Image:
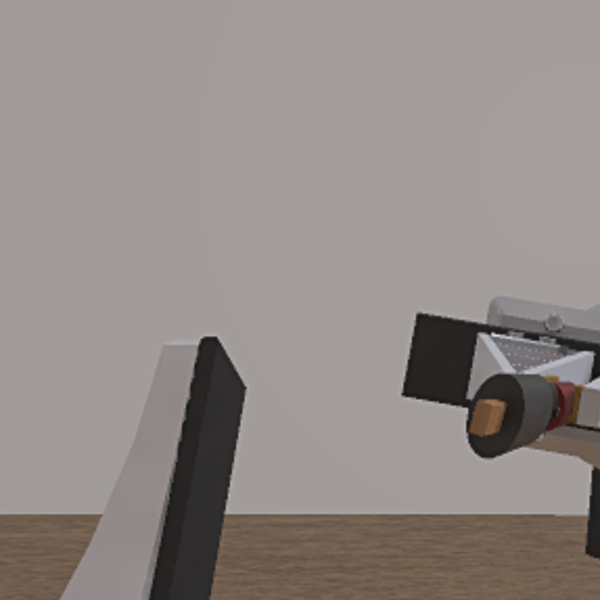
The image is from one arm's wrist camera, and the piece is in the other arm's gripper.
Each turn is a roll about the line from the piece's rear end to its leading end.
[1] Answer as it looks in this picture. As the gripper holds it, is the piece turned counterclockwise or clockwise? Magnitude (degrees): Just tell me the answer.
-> clockwise, 6°
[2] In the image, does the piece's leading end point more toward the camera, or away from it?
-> toward
